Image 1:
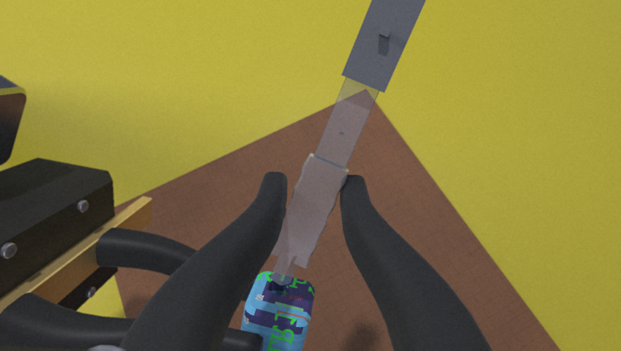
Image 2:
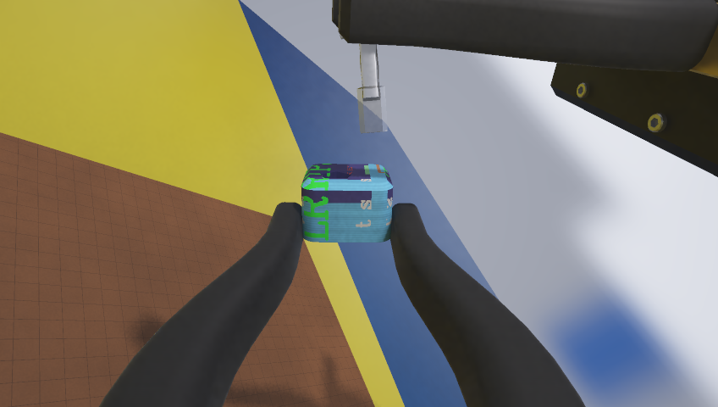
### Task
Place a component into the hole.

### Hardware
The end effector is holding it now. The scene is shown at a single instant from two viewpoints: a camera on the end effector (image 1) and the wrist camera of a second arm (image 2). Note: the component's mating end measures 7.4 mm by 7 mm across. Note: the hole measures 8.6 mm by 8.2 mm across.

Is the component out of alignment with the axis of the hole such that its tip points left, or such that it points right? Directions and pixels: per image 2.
Right

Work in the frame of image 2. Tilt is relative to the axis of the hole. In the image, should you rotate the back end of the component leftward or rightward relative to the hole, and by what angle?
Rightward, 5°

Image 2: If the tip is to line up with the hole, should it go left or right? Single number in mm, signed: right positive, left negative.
-10

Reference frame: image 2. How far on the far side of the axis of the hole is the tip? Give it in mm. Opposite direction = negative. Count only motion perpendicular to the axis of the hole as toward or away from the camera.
0

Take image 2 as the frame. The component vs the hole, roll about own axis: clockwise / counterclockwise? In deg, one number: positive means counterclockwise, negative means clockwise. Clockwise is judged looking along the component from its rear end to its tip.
-2

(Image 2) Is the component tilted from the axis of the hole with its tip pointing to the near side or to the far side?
Near side

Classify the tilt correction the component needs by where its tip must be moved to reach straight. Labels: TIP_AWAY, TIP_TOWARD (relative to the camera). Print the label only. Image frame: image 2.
TIP_AWAY
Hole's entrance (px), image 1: (279, 286)
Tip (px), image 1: (279, 278)
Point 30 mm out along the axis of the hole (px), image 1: (294, 216)
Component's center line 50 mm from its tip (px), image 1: (338, 141)
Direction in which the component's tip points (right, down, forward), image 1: [-0.37, 0.89, 0.28]
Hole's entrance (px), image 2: (336, 174)
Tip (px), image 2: (373, 132)
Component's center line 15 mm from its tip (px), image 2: (369, 73)
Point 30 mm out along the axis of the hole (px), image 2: (336, 58)
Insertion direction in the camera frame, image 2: [-0.02, 0.94, 0.33]
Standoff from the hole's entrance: 12 mm
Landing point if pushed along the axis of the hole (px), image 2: (372, 174)
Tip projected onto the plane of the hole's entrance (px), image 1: (273, 305)

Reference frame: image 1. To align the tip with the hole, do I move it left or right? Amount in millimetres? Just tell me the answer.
0 mm

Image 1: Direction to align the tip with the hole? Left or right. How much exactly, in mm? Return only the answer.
0 mm
